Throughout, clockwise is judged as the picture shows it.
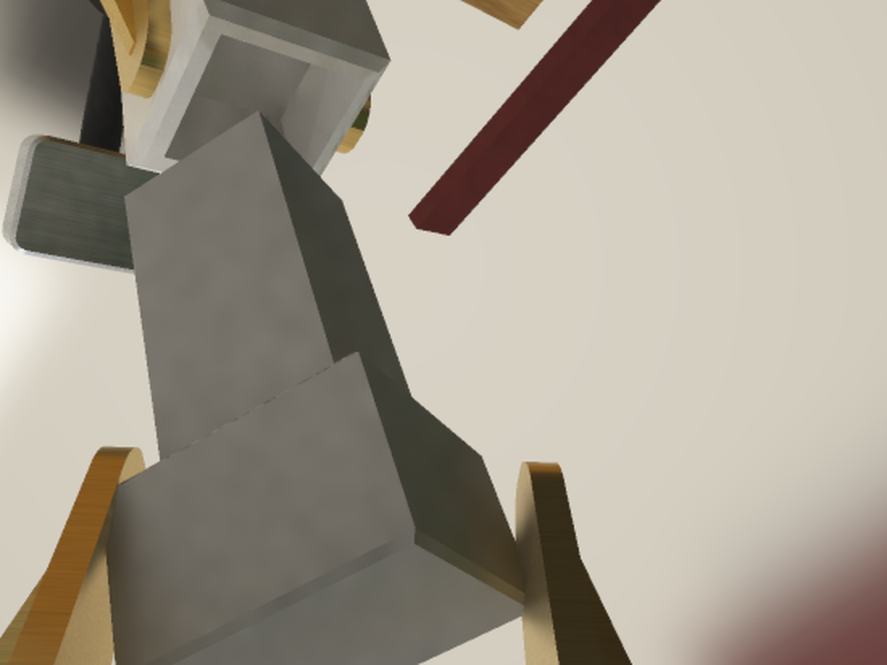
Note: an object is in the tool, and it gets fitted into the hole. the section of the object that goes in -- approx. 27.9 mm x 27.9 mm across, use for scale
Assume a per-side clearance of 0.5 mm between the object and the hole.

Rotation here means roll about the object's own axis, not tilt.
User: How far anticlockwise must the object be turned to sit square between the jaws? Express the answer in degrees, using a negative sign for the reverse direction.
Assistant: -30

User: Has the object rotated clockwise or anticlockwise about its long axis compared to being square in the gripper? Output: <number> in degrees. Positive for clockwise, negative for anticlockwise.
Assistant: -30
